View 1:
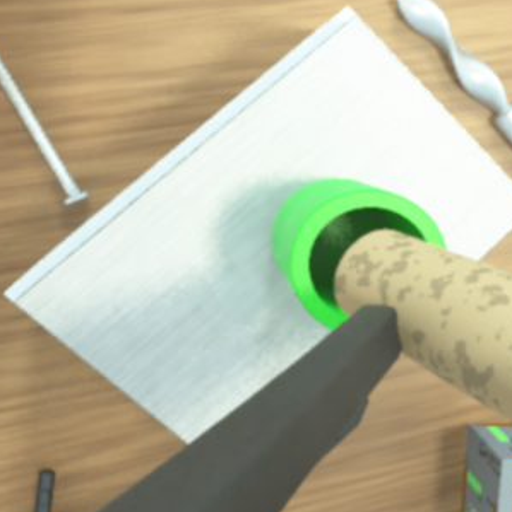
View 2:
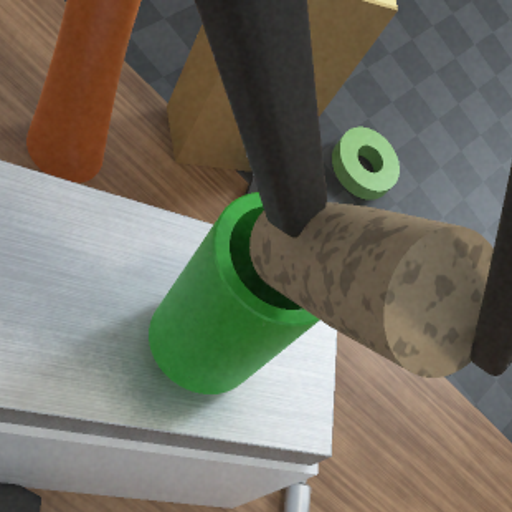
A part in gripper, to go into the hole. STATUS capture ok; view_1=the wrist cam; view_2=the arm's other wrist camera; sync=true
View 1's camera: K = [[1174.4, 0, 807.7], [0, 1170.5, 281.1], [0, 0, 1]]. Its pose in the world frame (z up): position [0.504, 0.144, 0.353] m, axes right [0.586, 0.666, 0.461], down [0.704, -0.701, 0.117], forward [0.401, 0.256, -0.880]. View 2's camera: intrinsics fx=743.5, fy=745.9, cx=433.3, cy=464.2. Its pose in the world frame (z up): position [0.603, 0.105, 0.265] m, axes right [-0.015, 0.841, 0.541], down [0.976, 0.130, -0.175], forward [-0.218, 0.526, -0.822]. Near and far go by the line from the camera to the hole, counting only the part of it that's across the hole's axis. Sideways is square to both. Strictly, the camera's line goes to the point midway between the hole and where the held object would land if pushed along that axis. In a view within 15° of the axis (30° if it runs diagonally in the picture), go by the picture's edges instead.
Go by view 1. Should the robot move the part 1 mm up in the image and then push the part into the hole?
Not yet. Swing the part's back end 29 degrees left and 15 degrees up in the image, pivoting on its tip. Then make that move, and guide it straight in.

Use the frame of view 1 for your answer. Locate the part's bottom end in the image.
(376, 275)

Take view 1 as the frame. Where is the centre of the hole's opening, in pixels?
(371, 264)

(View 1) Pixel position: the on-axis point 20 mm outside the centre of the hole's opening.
(389, 278)

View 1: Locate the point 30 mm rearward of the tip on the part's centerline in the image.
(504, 340)

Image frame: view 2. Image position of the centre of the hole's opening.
(283, 257)

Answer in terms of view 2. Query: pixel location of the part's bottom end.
(292, 246)

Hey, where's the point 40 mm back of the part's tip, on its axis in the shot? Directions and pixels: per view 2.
(432, 299)

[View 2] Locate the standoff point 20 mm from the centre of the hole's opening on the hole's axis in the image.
(330, 206)

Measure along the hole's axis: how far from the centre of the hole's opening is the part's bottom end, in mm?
6 mm

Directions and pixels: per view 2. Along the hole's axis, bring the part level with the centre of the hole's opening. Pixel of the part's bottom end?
(278, 260)

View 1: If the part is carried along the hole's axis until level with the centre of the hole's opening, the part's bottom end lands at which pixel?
(371, 271)

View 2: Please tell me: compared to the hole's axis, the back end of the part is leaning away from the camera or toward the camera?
Toward

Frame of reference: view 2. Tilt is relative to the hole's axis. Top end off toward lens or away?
toward
